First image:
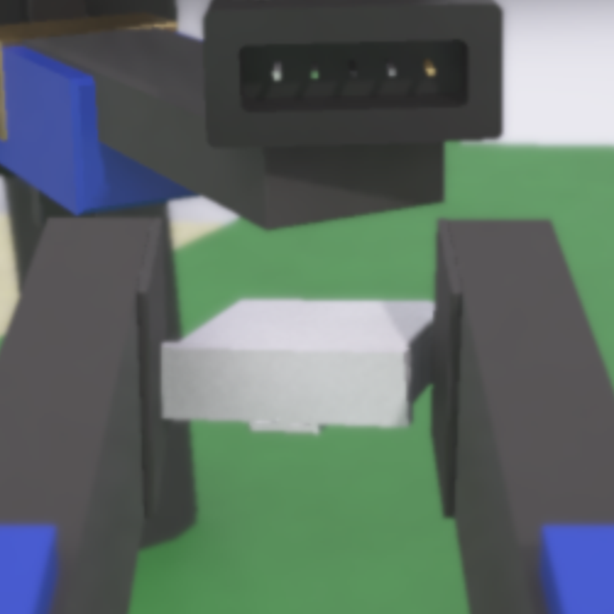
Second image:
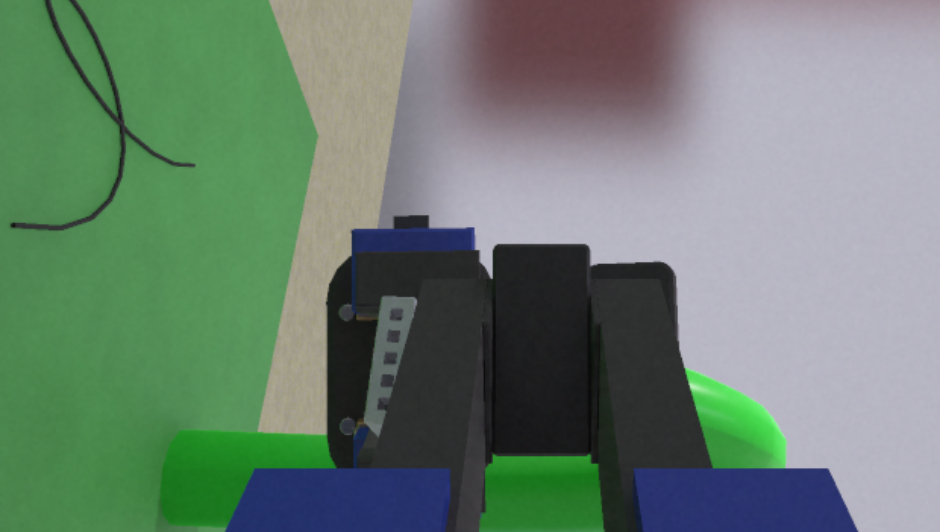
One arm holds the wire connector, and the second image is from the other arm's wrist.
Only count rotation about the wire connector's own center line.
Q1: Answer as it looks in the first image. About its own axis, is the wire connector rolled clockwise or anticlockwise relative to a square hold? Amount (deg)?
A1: 4° anticlockwise
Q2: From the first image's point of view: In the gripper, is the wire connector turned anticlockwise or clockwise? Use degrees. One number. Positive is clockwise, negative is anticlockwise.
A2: -4
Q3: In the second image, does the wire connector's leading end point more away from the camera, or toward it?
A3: toward
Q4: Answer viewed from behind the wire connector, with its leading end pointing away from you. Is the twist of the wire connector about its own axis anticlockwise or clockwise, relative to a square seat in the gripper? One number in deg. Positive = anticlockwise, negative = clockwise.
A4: 4
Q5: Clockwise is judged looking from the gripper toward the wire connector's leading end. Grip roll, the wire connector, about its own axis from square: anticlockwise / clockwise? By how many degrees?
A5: 4° anticlockwise
